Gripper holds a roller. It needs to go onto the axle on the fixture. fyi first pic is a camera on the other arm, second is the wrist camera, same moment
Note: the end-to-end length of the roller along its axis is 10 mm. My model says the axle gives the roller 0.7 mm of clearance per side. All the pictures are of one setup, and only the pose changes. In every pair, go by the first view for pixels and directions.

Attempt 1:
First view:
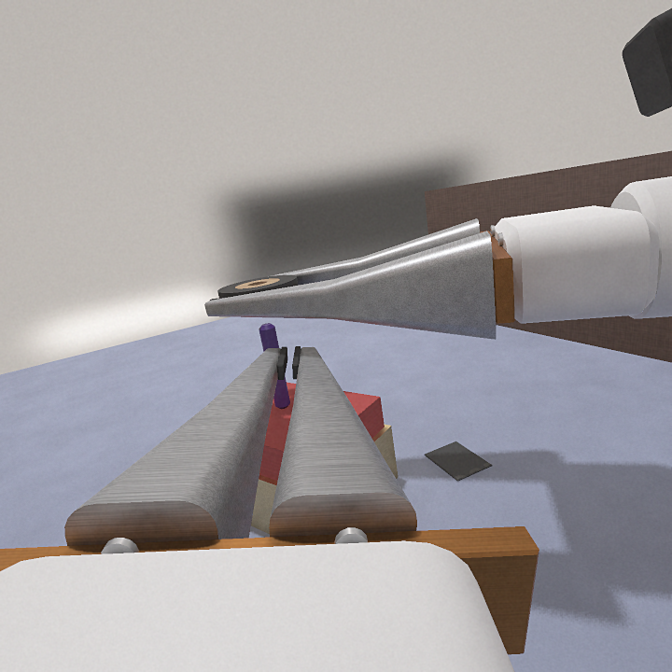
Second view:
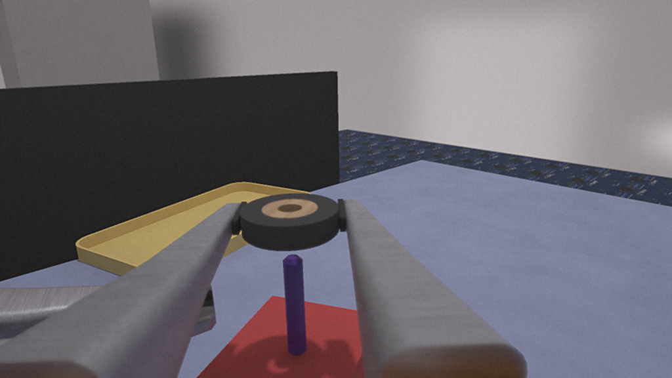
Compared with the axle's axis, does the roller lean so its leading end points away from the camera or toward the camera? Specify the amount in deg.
0°
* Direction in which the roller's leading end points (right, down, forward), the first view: [0.15, 0.95, 0.28]
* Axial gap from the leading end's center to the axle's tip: 11.0 mm

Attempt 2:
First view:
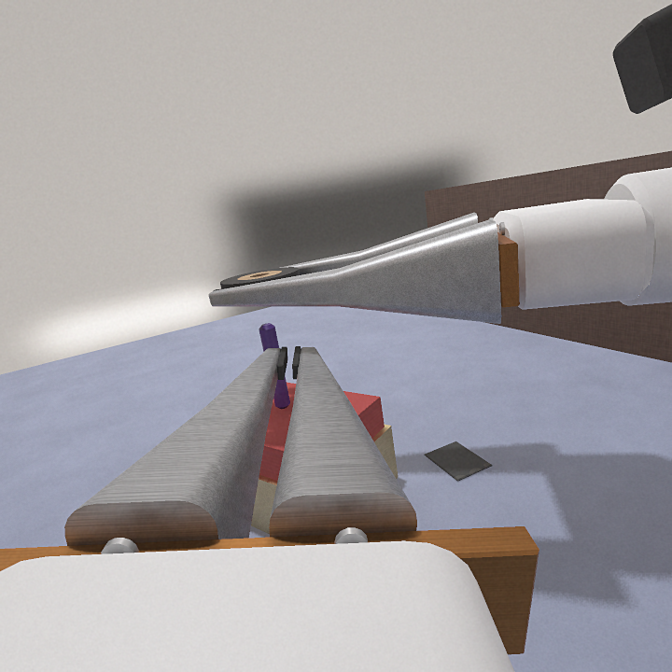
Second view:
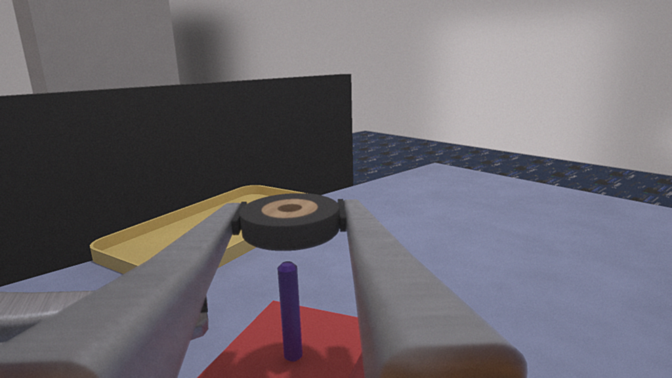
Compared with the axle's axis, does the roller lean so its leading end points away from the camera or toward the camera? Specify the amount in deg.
0°
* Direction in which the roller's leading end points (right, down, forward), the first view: [0.15, 0.95, 0.28]
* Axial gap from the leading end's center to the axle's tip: 14.5 mm

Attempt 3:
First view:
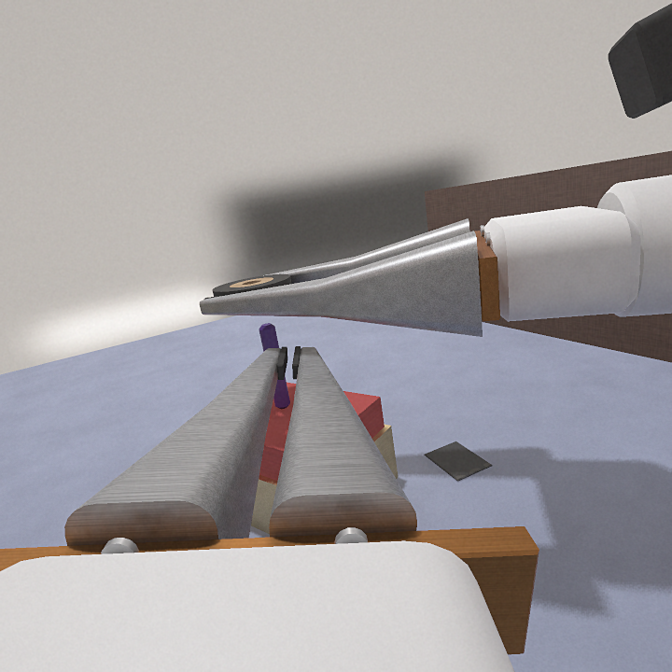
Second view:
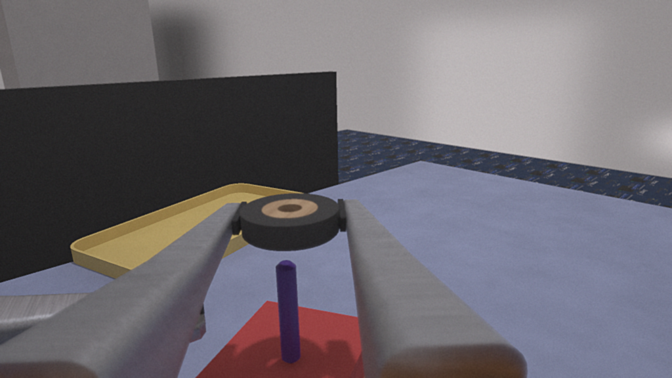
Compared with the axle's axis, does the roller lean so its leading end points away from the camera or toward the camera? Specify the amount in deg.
0°
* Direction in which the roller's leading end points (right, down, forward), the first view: [0.15, 0.95, 0.28]
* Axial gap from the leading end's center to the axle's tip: 11.4 mm
